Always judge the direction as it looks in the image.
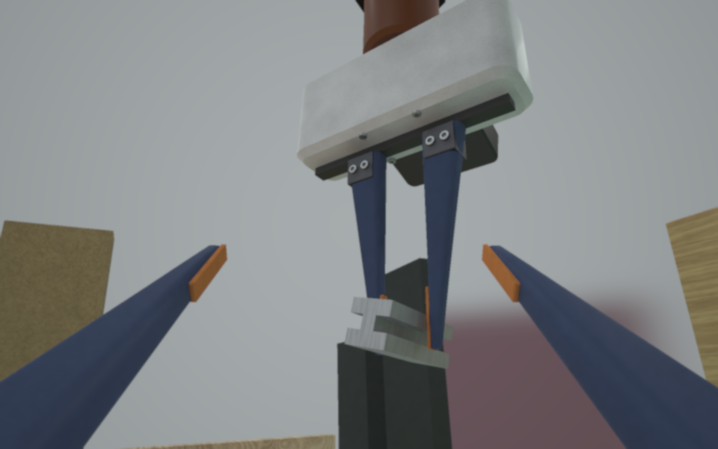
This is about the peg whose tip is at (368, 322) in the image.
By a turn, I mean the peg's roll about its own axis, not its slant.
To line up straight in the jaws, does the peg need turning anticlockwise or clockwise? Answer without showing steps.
anticlockwise

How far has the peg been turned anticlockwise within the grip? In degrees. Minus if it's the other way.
-12
